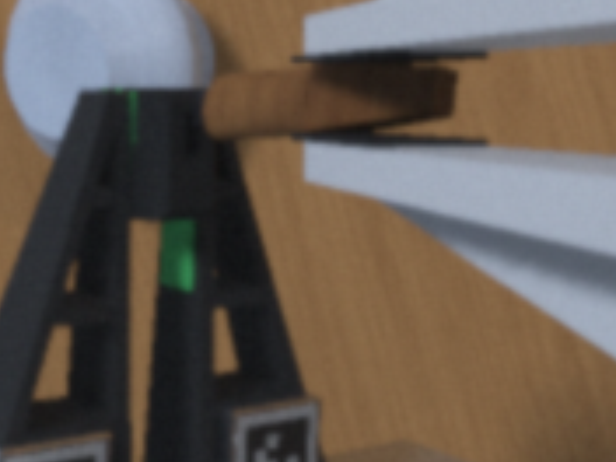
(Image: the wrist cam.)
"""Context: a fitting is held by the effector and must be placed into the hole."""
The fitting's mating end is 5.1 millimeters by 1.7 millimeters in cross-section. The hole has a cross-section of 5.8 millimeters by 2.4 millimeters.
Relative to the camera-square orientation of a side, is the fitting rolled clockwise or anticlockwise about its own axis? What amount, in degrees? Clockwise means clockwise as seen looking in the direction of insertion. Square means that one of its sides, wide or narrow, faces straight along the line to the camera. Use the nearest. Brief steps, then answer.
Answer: Across its tip, its midline runs from [197, 126] to [203, 91]
Square to the camera, that would run from [201, 127] to [198, 90]
So it's rolled about 16° clockwise
=> clockwise, 16°
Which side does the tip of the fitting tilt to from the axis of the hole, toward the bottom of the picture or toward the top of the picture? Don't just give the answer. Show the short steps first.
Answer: Tip at [200, 108]
30 mm back along its center line: [340, 98]
If it were straight, that would be at [340, 110]
The difference has a component of 11.6 px toward the top of the picture
At about 8.17 px/mm, that's 11.6 / 8.17 = 1.4 mm
Its tail end leans asin(1.4 / 30) = 3° that way, so its tip points toward the bottom of the picture
=> down
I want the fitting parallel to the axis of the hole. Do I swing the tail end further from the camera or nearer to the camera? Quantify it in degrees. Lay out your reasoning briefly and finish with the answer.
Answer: Tip at [200, 108]
30 mm back along its center line: [340, 98]
If it were straight, that would be at [340, 110]
The difference has a component of 0.4 px further from the camera
At about 6.23 px/mm, that's 0.4 / 6.23 = 0.1 mm
Its tail end leans asin(0.1 / 30) = 0° that way
=> 0°
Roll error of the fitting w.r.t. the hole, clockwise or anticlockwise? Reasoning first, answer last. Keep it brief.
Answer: Across its tip, its midline runs from [197, 126] to [203, 91]
Matched to the hole, that would run from [200, 127] to [199, 90]
So it's rolled about 13° clockwise
=> clockwise
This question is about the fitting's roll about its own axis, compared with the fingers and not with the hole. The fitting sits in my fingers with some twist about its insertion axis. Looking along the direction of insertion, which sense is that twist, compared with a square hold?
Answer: Clockwise
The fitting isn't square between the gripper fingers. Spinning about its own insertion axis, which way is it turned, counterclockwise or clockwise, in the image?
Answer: clockwise
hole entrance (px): [193, 135]
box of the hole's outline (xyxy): [185, 114, 200, 156]
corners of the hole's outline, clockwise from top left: [185, 114], [200, 114], [200, 155], [185, 156]
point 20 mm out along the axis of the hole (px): [281, 138]
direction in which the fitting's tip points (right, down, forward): [-0.64, 0.04, 0.76]
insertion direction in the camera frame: [-0.64, 0.00, 0.77]
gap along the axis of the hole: 1.4 mm
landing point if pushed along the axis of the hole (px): [194, 108]
